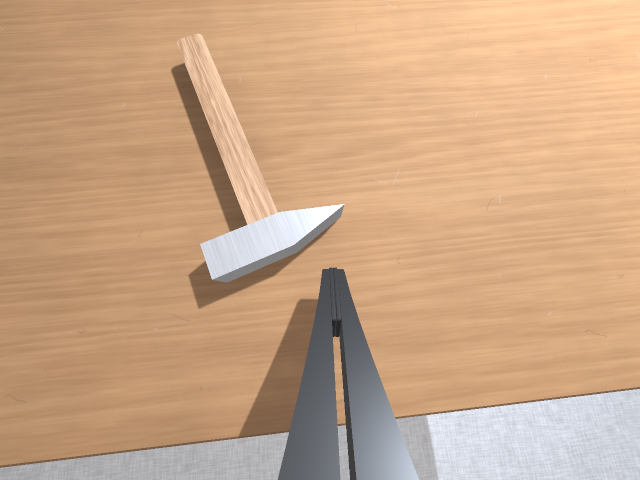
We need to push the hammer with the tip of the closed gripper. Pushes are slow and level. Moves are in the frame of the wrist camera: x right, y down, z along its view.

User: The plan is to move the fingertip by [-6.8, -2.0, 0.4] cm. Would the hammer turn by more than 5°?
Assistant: Yes.

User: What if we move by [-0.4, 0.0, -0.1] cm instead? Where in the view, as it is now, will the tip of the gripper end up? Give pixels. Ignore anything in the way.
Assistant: [326, 276]

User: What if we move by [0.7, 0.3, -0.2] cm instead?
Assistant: [343, 281]

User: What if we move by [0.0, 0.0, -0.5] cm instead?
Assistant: [332, 277]

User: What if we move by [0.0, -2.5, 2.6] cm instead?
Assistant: [330, 236]

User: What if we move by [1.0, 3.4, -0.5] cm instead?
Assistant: [350, 334]

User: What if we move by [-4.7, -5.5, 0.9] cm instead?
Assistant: [261, 190]

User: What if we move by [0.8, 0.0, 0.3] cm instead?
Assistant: [344, 275]
